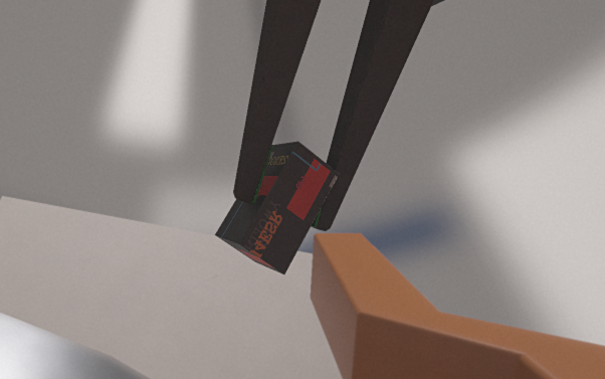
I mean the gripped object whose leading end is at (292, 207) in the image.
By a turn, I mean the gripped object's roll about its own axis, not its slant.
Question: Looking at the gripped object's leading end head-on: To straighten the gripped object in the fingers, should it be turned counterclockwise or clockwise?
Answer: Counterclockwise

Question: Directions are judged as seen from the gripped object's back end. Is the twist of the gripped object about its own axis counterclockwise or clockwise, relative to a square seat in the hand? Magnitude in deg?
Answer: Counterclockwise, 14°

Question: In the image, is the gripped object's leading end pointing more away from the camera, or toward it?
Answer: Toward
